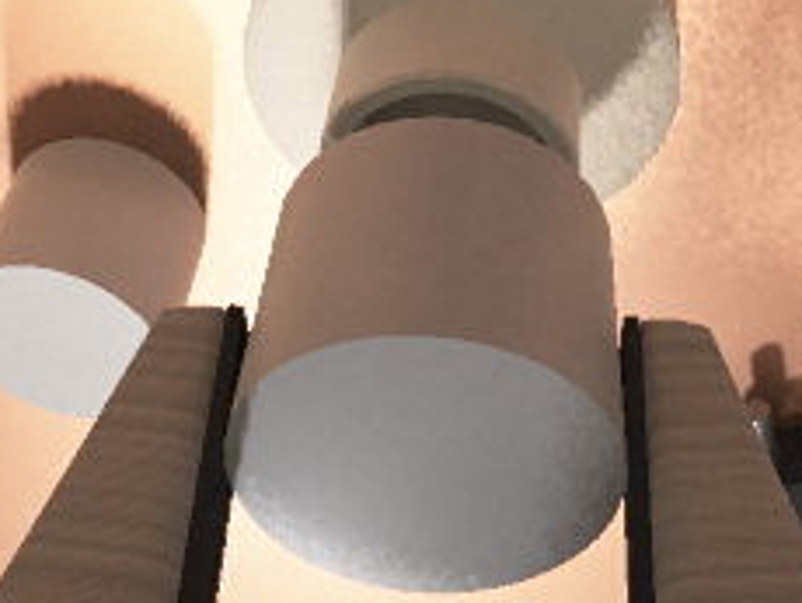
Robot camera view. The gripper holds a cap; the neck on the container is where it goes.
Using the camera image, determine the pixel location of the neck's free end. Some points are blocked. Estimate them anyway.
(448, 175)
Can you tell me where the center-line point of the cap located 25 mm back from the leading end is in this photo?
(427, 435)
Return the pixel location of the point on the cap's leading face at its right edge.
(610, 263)
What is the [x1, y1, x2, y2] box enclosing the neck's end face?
[322, 78, 574, 264]
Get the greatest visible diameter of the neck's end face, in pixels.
253 px
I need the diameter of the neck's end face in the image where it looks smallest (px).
186 px
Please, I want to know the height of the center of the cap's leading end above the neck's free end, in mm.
9 mm
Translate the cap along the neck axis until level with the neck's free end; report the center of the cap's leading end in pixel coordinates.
(450, 186)
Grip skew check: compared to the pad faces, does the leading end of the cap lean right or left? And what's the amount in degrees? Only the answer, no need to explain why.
0°
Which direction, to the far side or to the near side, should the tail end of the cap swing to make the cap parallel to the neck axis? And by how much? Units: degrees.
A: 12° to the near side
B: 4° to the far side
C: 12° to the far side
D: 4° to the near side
B
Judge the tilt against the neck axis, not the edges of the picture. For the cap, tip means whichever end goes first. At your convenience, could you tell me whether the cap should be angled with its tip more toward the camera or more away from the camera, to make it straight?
Toward
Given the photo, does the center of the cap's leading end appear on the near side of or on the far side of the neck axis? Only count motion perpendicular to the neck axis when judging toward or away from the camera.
Far side
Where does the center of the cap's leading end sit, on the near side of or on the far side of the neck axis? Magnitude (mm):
Far side, 1 mm
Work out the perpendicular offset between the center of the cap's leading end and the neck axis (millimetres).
1 mm
